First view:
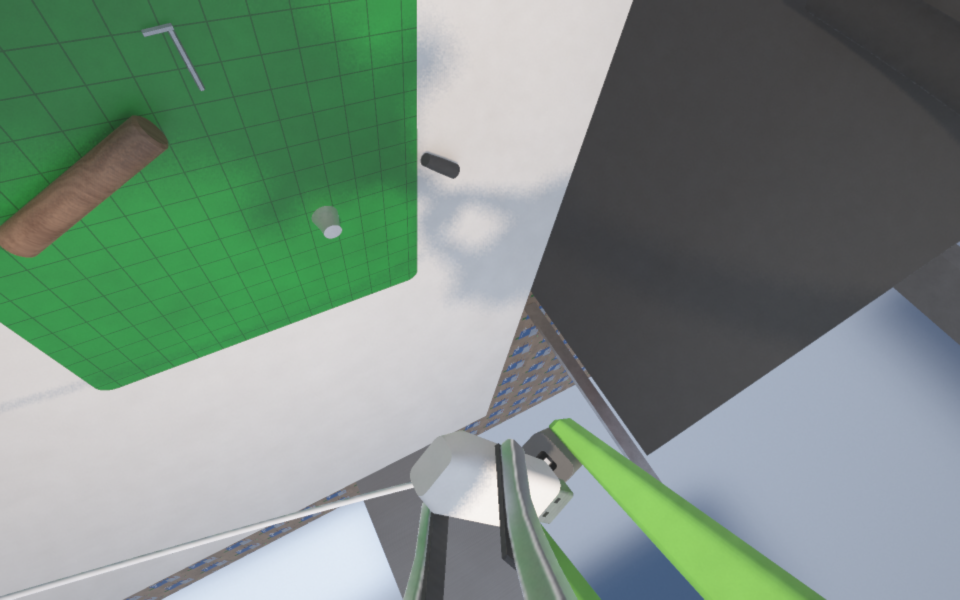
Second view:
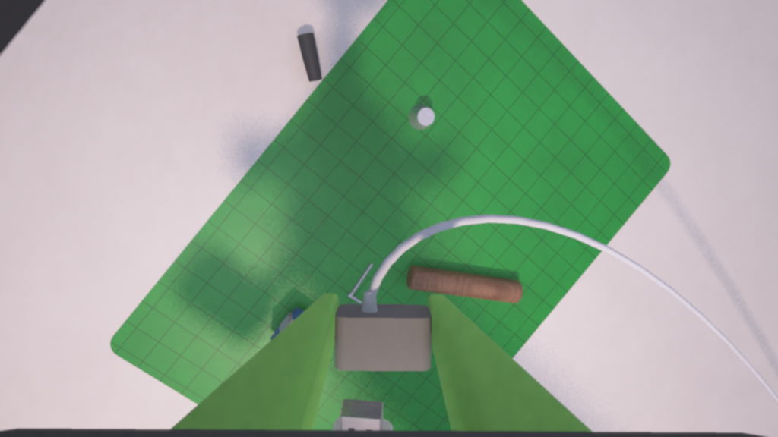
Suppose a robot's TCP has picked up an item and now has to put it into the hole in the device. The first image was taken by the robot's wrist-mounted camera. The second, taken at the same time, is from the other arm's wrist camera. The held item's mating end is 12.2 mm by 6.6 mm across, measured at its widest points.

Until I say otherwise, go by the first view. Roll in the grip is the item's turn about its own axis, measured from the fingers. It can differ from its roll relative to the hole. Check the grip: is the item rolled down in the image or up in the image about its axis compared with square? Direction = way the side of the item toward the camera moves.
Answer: up

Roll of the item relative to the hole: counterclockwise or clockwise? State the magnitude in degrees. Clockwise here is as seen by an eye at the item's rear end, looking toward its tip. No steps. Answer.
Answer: counterclockwise, 4 degrees

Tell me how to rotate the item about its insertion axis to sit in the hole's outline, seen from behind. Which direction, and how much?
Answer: Clockwise, 4 degrees

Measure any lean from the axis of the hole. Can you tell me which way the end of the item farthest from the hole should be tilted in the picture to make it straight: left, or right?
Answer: Right

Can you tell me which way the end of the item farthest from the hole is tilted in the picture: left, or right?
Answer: Left

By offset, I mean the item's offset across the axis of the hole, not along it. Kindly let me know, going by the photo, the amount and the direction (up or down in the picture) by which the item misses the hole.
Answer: Down, 6 mm

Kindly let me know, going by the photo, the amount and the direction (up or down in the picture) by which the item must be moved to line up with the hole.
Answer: Up, 6 mm

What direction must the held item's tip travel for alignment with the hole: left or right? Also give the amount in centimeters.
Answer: left, 0.9 cm

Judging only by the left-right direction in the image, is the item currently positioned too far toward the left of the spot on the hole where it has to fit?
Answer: No

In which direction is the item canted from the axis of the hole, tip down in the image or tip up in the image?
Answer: down
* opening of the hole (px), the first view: (537, 470)
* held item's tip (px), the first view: (555, 501)
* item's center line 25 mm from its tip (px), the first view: (503, 486)
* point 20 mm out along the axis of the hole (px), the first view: (517, 485)
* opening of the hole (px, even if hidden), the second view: (369, 361)
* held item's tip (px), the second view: (361, 408)
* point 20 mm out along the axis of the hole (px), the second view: (368, 423)
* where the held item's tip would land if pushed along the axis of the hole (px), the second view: (362, 373)
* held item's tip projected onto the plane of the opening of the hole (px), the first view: (564, 492)
